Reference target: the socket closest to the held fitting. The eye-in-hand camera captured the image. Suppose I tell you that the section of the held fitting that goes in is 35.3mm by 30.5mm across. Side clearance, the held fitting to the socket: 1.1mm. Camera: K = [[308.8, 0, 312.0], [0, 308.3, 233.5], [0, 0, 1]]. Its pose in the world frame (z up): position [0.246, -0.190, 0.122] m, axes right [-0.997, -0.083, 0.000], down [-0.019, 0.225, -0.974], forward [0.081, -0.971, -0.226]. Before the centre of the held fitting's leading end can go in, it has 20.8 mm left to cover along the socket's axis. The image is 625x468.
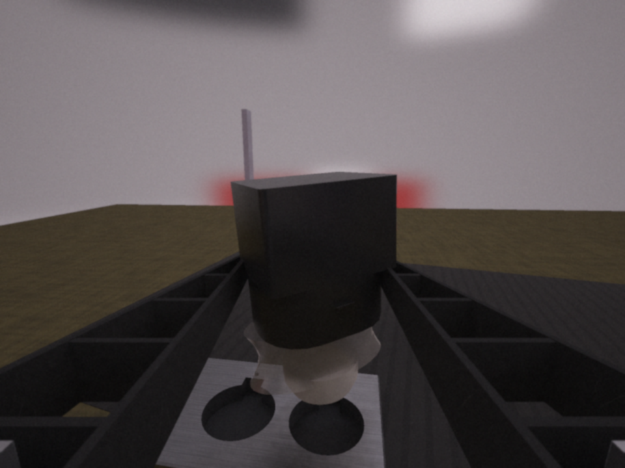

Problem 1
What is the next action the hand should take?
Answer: Tilt the held fitting's top 3.4 degrees to the right, pivoting on its tip. Twist it 34.8 degrees clockwise, as seen from its top. Shift the held fitting 2.3 mm to the right. Then guide it straight in.
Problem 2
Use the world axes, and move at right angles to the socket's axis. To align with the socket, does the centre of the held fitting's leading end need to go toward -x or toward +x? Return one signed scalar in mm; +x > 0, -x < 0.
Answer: -2.3
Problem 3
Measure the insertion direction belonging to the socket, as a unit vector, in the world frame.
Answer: [0.00, 0.00, -1.00]
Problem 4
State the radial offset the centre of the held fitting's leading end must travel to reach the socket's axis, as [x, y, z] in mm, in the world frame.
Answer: [-2.3, -0.7, 0.0]
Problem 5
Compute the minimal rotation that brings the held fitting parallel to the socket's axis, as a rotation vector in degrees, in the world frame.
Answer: [2, -3, 0]
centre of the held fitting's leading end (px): [321, 380]
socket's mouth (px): [326, 420]
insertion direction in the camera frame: [0.00, 0.97, 0.23]
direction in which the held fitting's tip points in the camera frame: [0.06, 0.97, 0.25]
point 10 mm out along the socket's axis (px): [326, 401]
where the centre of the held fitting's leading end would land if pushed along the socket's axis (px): [320, 421]
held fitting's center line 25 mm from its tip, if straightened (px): [321, 325]
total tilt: 3.8 degrees
